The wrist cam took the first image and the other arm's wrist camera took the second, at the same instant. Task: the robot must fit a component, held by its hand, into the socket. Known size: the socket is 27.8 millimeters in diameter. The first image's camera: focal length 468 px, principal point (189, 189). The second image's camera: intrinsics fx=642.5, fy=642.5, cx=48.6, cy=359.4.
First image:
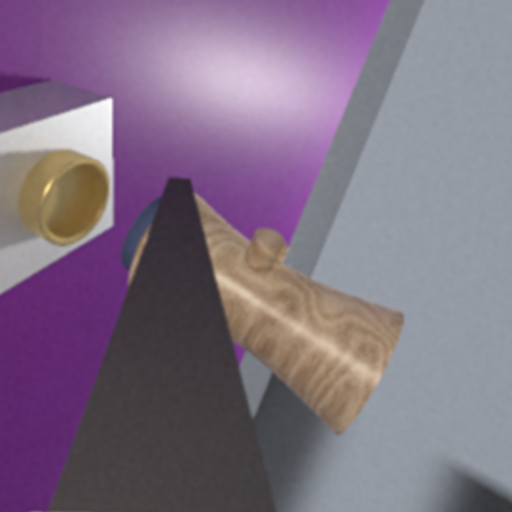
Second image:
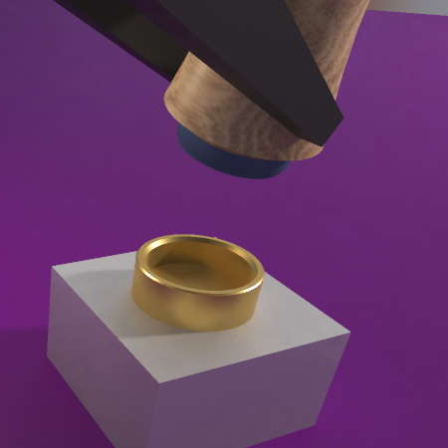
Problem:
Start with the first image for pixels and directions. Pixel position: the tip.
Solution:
(146, 230)
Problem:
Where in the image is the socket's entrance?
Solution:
(78, 202)
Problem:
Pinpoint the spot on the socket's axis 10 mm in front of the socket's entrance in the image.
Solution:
(98, 212)
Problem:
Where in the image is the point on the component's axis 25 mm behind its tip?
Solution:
(210, 271)
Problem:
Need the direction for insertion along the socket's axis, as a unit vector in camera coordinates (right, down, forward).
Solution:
[-0.82, -0.33, 0.47]
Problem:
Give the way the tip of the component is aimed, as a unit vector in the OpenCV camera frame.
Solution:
[-0.82, -0.47, 0.32]
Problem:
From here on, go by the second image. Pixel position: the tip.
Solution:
(230, 149)
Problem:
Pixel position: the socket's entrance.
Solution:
(199, 261)
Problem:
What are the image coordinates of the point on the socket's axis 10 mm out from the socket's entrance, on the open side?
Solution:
(207, 226)
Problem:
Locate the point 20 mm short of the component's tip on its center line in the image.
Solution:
(265, 63)
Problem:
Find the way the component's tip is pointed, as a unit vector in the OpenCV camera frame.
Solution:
[-0.18, 0.69, 0.70]
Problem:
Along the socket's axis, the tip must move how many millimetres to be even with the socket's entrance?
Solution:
29.2 mm
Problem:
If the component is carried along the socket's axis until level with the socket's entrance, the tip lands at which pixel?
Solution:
(206, 260)
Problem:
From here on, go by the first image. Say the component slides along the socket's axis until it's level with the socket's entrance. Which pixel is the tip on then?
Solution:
(83, 200)
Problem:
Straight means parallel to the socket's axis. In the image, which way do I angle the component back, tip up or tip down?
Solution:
Tip down
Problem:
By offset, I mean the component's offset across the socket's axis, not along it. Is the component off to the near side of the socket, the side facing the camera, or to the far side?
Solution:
far
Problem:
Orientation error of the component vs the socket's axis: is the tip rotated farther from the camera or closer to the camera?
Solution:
Closer
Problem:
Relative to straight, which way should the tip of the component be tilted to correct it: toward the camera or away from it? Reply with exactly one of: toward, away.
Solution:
away
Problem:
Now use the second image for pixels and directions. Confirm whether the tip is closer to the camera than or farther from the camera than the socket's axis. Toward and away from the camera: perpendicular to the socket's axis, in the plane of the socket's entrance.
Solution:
Farther
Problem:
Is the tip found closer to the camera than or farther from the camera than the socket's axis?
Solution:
Farther
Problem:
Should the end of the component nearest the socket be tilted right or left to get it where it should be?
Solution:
right
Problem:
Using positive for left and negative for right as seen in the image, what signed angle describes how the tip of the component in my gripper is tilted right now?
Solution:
10°
